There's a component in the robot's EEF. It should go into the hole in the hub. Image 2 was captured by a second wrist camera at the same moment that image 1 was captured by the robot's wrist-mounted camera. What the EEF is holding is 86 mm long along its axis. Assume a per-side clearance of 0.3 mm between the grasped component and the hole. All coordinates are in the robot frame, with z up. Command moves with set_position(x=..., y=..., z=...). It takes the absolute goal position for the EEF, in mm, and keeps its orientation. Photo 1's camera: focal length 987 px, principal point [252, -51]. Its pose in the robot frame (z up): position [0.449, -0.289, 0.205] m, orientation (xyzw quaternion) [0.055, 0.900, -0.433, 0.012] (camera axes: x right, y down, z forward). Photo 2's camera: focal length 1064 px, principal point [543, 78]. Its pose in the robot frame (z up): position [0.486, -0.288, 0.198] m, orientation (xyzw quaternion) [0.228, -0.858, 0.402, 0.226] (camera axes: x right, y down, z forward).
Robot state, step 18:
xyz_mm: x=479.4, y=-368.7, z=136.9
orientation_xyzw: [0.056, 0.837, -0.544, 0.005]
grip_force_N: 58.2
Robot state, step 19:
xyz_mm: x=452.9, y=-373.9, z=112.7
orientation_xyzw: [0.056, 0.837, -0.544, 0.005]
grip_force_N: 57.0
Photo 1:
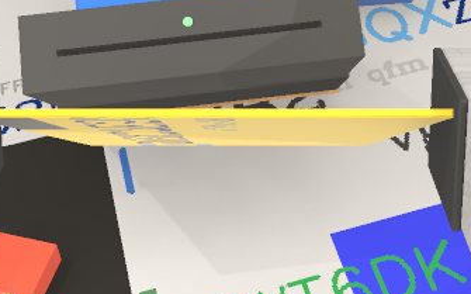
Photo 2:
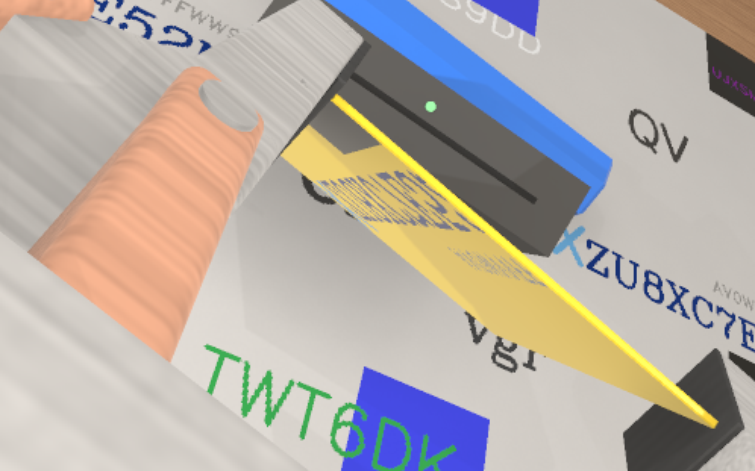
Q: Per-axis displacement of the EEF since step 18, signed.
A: x=-26.5, y=-5.2, z=-24.2
